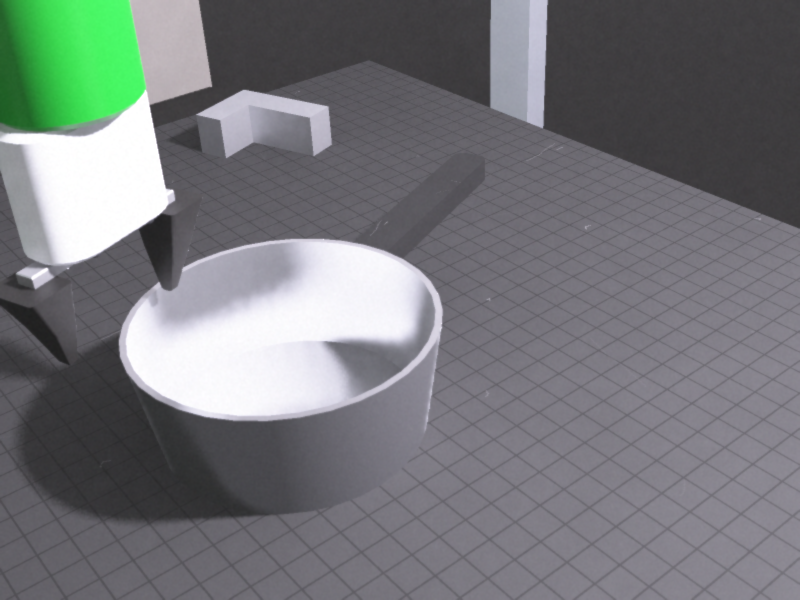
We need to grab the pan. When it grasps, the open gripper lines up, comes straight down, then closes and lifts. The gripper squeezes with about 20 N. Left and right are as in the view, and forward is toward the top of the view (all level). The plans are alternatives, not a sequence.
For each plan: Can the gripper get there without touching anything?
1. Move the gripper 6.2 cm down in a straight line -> No.
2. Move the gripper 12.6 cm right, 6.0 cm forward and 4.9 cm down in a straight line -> No.
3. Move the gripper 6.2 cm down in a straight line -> No.
